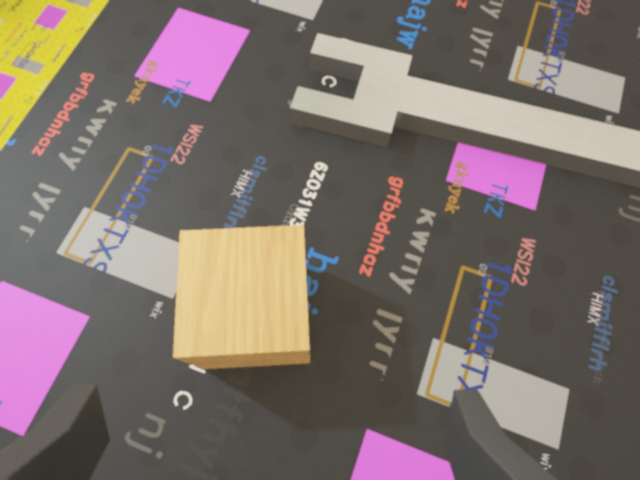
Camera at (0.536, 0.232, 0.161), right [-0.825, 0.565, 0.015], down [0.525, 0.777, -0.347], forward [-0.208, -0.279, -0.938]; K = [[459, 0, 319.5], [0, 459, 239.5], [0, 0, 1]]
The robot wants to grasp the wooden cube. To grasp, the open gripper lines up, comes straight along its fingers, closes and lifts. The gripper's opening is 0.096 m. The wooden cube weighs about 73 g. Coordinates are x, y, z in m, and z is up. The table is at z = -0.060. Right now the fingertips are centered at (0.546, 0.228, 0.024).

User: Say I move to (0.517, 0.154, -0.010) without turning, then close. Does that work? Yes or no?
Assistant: Yes

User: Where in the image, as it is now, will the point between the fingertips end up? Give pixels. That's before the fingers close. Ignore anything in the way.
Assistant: (246, 212)

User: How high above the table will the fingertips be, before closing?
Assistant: 0.050 m
